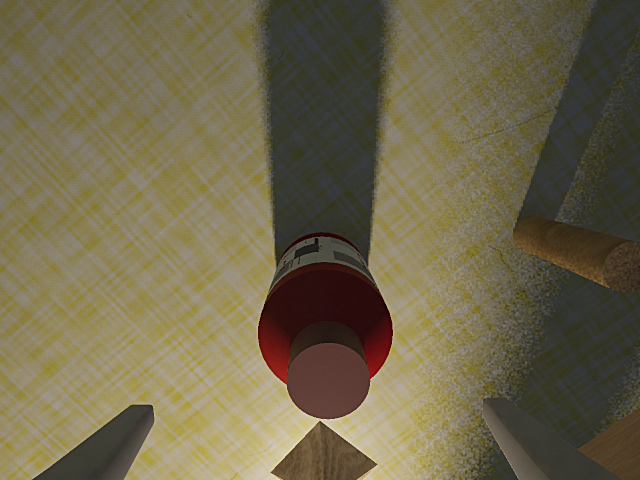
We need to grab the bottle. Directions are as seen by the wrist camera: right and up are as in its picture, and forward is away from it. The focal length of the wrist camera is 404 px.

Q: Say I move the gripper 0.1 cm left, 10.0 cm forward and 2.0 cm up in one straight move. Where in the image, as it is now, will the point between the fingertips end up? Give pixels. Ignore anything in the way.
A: (317, 301)

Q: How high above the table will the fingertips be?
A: 2.5 cm

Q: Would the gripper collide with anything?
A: Yes

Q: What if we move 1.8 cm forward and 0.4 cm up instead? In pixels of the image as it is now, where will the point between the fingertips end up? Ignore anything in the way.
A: (318, 379)

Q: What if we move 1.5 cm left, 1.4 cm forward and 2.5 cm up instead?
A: (278, 325)

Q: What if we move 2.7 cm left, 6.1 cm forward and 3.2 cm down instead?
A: (261, 423)

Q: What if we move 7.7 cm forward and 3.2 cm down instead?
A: (319, 408)

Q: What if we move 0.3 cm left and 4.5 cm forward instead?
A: (312, 366)

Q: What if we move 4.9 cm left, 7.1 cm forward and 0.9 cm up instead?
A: (222, 331)

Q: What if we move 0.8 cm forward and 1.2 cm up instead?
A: (318, 366)
